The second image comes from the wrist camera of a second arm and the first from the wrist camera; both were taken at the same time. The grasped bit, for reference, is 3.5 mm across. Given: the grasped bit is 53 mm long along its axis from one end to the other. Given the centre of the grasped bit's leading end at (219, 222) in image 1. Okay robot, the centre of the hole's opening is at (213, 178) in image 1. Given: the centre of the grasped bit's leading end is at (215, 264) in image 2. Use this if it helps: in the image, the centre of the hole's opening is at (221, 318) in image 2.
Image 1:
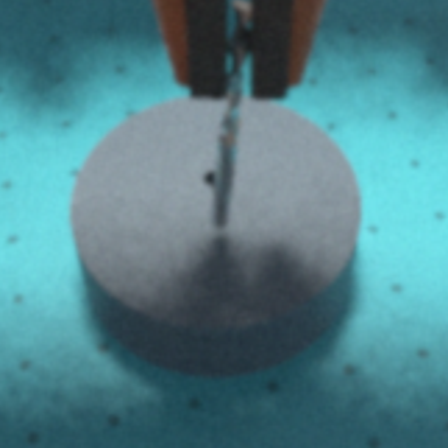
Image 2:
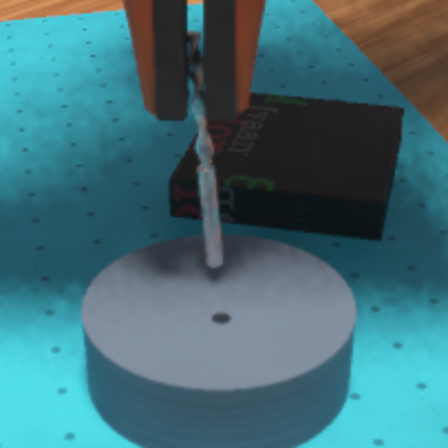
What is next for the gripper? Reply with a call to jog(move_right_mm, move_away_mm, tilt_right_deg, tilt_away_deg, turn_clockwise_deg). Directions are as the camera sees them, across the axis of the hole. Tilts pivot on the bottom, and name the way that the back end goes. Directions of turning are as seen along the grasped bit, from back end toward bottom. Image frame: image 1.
jog(-1.0, 14.2, -4, 0, 0)
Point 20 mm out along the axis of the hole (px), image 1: (211, 110)
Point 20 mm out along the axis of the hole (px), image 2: (221, 235)
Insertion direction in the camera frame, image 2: [0.03, 0.85, 0.52]
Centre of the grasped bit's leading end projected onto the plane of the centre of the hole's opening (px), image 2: (215, 281)
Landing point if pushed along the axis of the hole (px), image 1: (219, 235)
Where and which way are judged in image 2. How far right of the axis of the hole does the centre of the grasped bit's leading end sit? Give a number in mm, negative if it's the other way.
-1.3
